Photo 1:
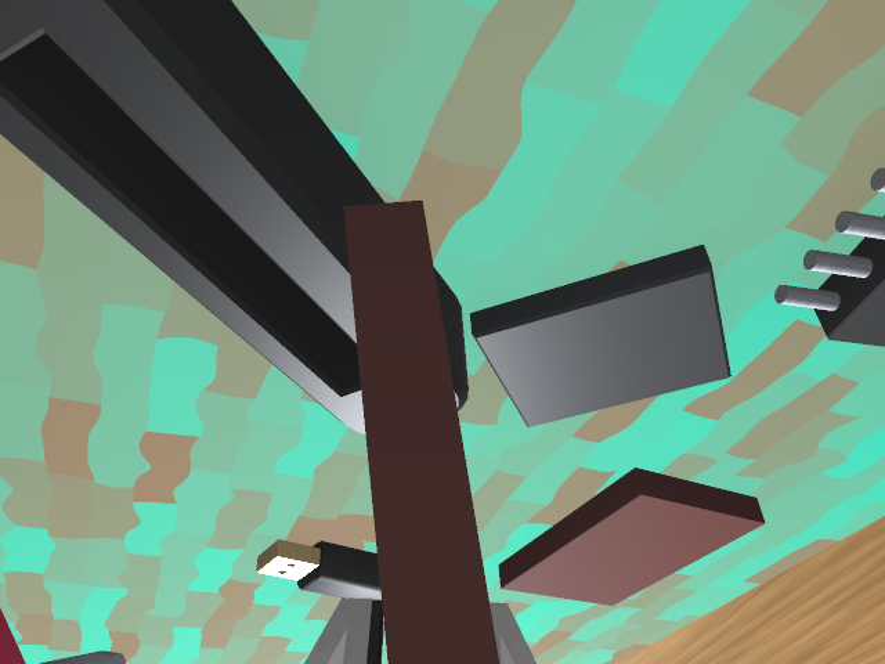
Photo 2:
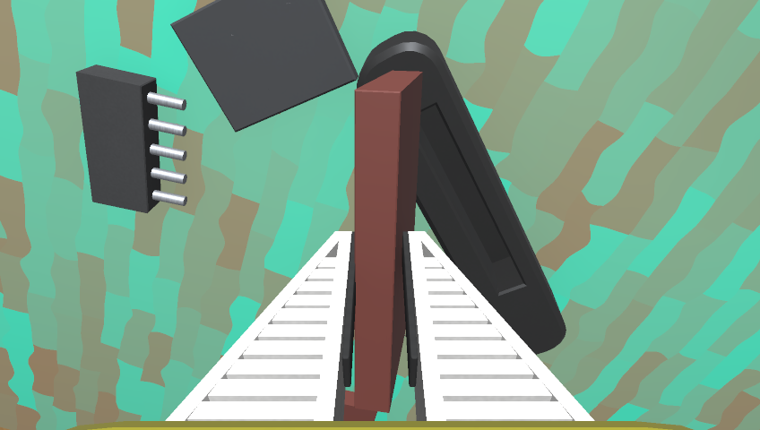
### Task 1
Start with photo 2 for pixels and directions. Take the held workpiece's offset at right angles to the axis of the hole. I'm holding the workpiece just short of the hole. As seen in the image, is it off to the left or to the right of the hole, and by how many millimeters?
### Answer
To the left, 17.4 mm

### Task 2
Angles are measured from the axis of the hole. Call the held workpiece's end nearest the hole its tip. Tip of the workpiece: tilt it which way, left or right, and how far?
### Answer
4° to the left

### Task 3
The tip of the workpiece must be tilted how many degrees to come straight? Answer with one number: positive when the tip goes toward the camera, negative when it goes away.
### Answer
+9°

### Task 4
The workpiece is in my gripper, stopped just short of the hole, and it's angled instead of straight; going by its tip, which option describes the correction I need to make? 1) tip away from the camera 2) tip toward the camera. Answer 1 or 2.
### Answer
2

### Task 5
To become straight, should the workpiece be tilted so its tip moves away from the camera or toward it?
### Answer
It should be tilted so its tip moves toward the camera.

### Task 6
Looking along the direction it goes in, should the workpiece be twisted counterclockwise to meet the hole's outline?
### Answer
Yes.

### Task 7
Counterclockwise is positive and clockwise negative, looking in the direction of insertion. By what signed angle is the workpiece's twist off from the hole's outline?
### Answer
-29°

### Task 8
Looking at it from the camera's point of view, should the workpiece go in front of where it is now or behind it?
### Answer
behind

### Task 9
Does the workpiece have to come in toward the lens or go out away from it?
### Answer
out
